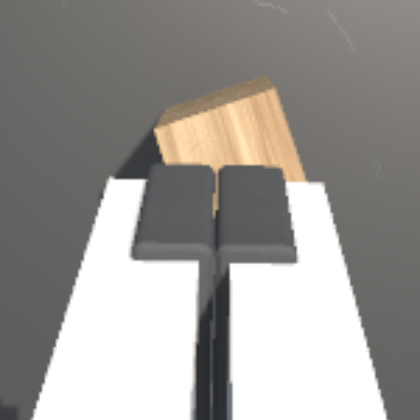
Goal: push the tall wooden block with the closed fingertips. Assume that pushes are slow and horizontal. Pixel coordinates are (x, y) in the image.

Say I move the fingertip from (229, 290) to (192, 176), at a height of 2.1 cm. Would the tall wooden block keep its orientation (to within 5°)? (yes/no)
no

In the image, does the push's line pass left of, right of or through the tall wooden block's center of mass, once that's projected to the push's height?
Left of it

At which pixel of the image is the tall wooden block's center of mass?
(229, 142)

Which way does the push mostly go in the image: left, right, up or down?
up
